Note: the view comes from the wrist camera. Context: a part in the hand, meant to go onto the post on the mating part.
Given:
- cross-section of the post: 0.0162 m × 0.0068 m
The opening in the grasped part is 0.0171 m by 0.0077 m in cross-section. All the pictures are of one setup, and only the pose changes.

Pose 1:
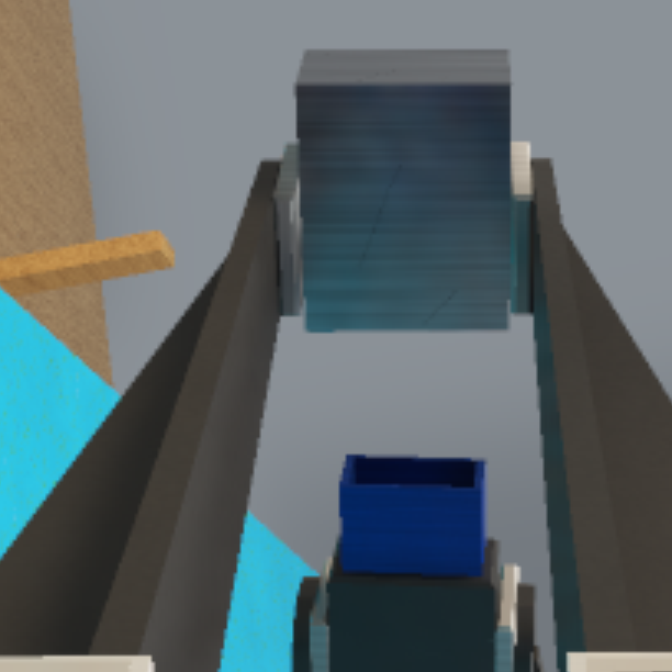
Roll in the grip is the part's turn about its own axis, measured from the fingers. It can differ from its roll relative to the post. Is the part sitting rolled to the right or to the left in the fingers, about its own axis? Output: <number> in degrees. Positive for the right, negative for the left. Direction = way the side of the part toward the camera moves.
0

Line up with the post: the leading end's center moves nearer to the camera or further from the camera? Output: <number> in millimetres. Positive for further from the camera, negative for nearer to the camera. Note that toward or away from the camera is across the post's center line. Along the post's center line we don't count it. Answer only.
2.1
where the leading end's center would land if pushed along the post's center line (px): (411, 481)
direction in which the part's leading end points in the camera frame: [0.00, 0.93, 0.37]

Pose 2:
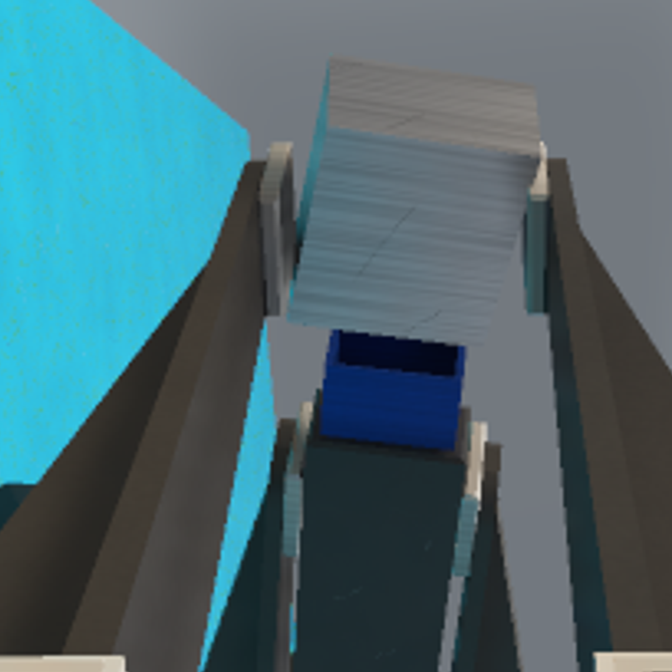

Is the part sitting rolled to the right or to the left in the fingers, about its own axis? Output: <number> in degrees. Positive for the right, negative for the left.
2

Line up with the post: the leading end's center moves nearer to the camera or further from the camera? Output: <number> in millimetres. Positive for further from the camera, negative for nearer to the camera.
5.1
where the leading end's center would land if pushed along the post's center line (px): (378, 381)
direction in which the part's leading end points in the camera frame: [-0.21, 0.75, 0.63]

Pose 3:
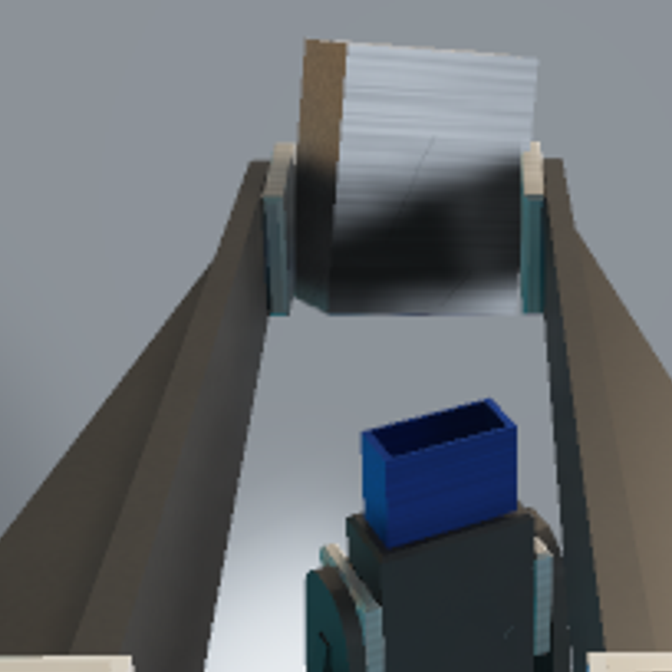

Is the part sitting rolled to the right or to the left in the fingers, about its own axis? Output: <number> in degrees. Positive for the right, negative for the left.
26

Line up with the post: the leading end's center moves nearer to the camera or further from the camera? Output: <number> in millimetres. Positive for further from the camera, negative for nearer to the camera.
1.8
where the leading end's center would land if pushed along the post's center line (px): (403, 438)
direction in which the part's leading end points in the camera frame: [-0.08, 0.99, 0.10]

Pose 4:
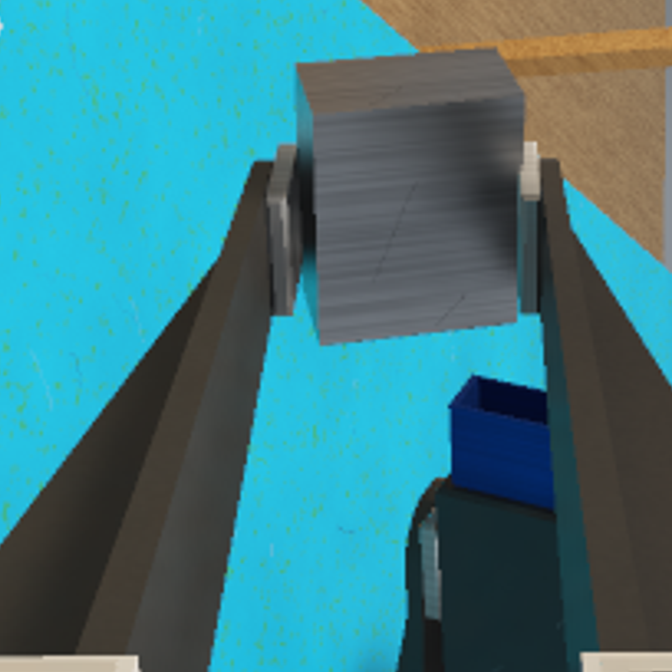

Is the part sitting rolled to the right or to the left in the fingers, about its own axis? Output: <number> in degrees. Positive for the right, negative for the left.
13

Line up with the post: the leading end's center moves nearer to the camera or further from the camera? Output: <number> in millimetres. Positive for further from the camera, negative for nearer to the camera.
2.9
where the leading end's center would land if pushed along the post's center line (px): (414, 422)
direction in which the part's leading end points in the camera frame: [-0.02, 0.87, 0.49]

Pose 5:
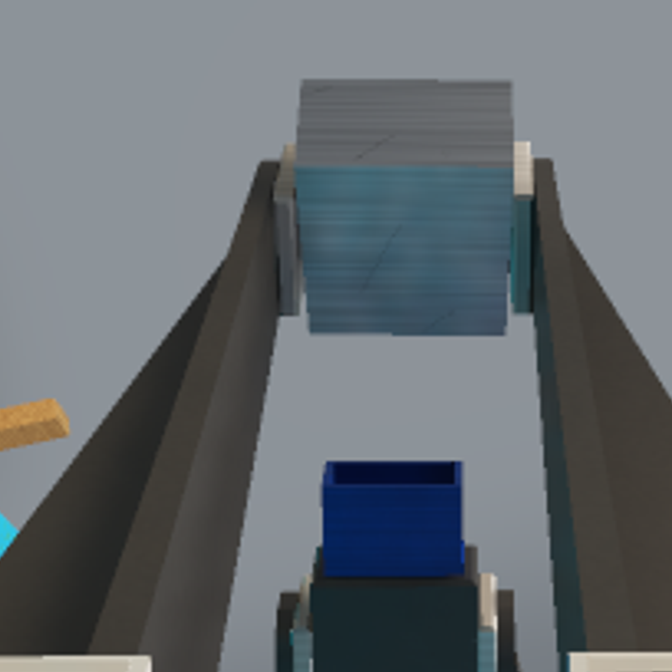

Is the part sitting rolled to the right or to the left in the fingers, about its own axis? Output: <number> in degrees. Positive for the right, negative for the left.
0

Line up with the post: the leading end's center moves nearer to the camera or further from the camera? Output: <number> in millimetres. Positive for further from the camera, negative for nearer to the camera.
1.5
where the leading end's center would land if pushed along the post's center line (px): (411, 478)
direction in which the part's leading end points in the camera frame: [-0.01, 0.66, 0.75]

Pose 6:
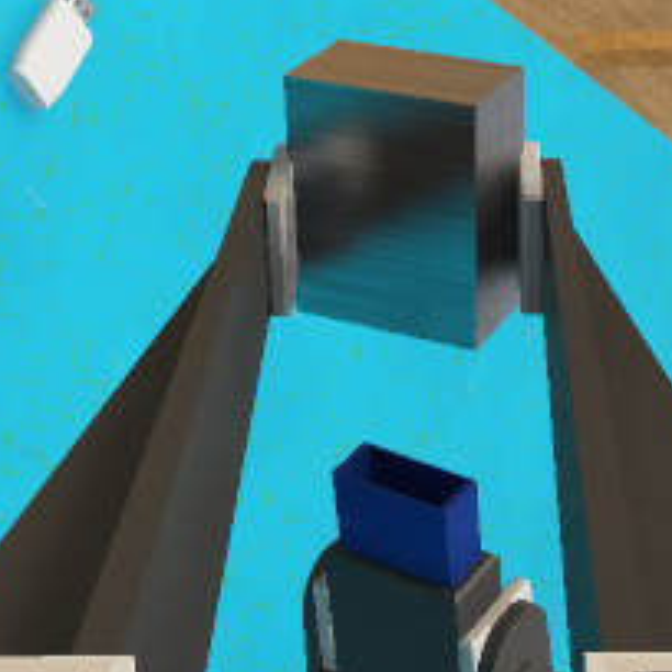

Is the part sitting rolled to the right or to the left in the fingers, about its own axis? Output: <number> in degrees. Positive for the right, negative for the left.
-25

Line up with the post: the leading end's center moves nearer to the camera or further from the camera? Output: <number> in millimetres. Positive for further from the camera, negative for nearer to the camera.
4.3
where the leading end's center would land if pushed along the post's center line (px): (425, 496)
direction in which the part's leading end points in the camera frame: [0.01, 0.91, 0.42]

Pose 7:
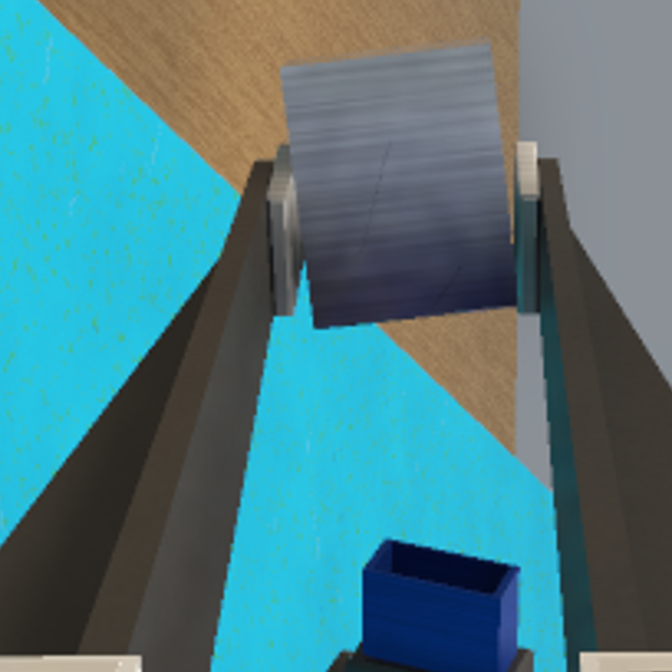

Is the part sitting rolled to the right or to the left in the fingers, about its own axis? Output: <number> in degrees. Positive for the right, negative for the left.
1

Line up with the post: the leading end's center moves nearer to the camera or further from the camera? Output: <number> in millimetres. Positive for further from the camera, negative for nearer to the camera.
-3.9
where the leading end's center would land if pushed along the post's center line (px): (416, 548)
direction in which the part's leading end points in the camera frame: [0.11, 0.98, 0.16]
